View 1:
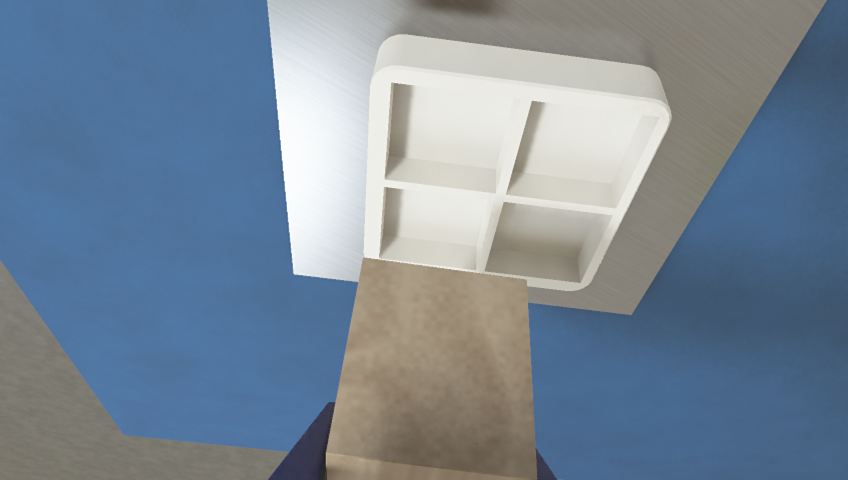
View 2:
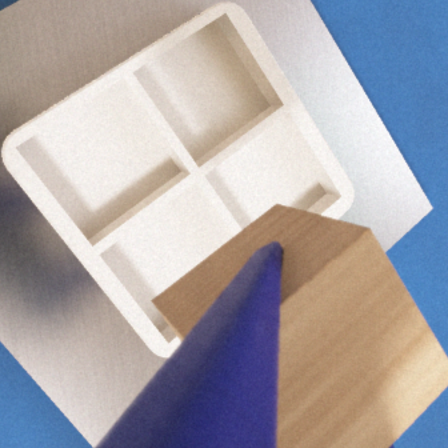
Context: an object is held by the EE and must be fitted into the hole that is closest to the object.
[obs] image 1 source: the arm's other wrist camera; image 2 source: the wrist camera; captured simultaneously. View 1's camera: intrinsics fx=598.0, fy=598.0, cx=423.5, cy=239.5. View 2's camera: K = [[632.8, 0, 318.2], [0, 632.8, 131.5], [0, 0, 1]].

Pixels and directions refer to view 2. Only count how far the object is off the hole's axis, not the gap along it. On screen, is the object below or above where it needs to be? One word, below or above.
above
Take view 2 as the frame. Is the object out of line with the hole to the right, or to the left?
right
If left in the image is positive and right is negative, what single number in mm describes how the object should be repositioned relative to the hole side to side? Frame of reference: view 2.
+1.3 mm
